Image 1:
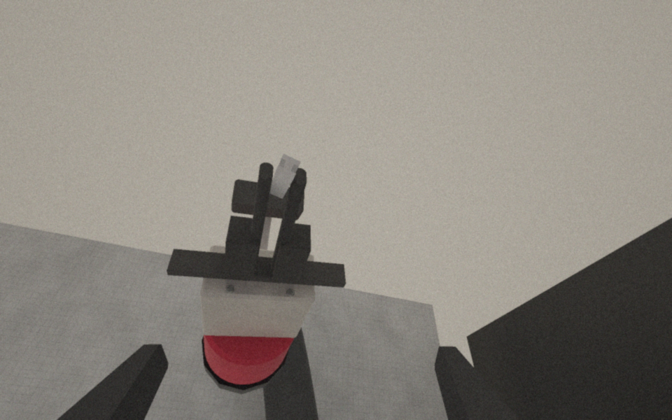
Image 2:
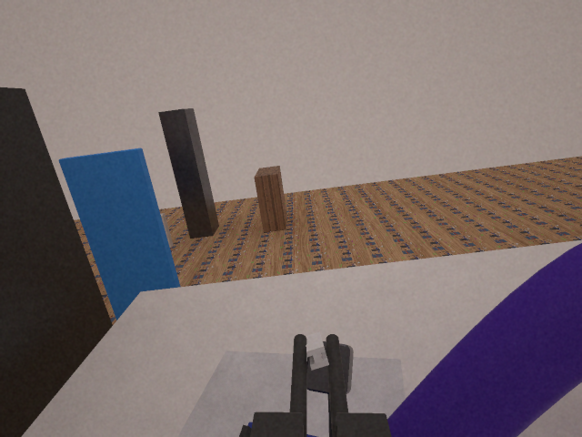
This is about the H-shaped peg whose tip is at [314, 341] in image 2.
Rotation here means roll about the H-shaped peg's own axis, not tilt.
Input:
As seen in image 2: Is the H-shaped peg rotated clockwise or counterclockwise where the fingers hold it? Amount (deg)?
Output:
counterclockwise, 16.1°

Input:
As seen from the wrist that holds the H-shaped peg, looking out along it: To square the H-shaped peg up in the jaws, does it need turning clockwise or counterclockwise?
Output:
clockwise

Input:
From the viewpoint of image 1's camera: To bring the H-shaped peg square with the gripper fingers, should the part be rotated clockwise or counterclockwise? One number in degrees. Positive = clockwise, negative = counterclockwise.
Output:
-16.1

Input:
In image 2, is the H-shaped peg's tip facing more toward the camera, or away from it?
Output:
away

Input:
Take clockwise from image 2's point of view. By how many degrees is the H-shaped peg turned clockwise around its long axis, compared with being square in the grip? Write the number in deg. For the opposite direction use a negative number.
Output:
-16.1
